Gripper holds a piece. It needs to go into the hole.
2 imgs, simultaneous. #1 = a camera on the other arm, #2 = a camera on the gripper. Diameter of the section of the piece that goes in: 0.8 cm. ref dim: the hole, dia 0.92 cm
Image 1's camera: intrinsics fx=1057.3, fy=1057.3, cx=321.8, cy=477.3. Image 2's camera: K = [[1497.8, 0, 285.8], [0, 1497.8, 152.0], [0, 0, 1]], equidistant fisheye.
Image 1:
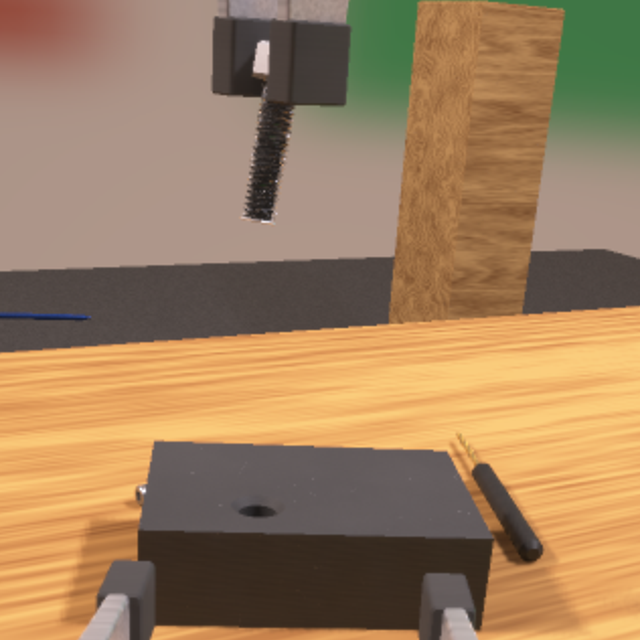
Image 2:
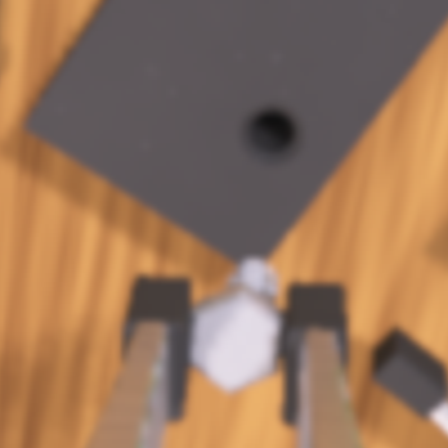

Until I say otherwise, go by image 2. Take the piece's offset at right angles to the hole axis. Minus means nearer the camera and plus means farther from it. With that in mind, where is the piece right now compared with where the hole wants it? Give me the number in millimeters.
+2.4 mm
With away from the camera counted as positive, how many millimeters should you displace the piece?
-2.4 mm
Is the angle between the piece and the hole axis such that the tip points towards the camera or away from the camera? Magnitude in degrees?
11° away
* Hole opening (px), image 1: (258, 506)
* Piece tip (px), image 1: (257, 222)
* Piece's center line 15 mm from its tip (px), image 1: (269, 151)
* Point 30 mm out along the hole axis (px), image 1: (263, 386)
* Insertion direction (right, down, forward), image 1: [-0.07, 0.92, 0.38]
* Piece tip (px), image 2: (253, 284)
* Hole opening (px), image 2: (272, 134)
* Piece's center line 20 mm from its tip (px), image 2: (243, 315)
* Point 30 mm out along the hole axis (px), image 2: (270, 187)
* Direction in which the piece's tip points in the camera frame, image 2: [0.05, -0.14, 0.99]
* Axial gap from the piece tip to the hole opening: 66.9 mm
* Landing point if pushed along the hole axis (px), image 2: (262, 145)
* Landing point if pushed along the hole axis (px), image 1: (245, 505)
